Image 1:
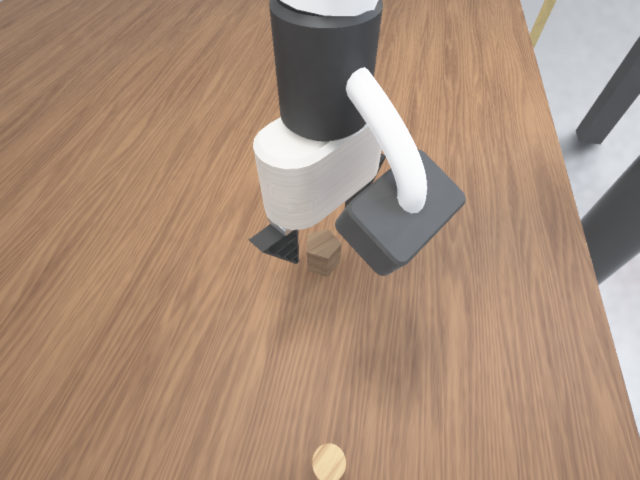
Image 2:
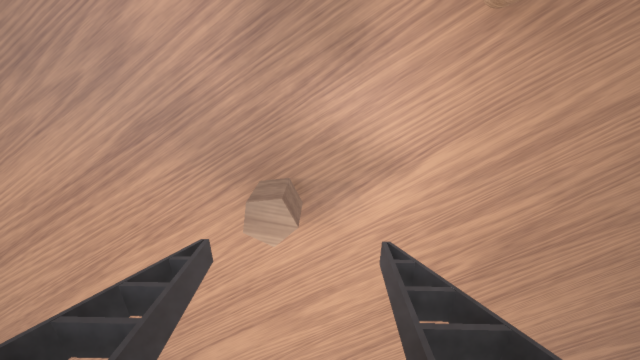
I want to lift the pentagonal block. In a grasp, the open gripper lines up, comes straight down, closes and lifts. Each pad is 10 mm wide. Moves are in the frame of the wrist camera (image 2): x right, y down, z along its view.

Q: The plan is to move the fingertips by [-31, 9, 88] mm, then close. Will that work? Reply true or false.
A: false

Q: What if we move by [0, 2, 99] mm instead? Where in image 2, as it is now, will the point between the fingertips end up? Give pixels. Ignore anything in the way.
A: [308, 217]
